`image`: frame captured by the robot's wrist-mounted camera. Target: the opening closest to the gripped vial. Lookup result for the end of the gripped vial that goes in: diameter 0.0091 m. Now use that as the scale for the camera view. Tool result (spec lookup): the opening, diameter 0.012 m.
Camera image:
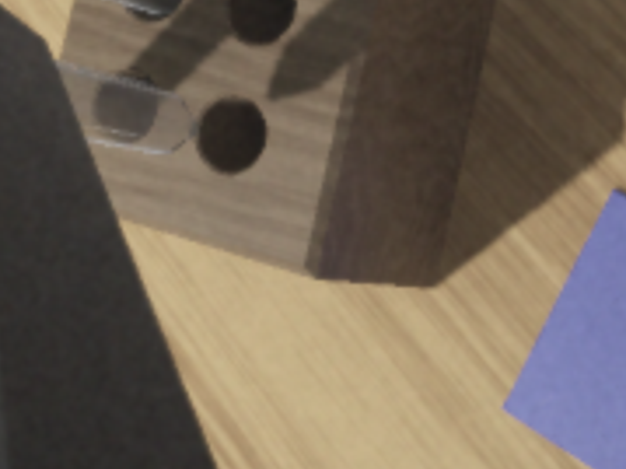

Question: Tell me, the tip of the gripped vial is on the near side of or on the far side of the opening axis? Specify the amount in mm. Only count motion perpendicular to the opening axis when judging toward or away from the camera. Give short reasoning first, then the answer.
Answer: Leading end at x=191, y=129, opening at x=230, y=133
Gap along the axis ≈ 10.9 mm
Pushed straight in, it lands at x=227, y=136
Its miss has a component of 2.9 px to the far side
Scale that way ≈ 5.69 px/mm
Offset = 2.9 / 5.69 = 0.5 mm
So: 0.5 mm to the far side
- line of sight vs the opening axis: 29 degrees
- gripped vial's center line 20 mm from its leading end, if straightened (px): x=119, y=113
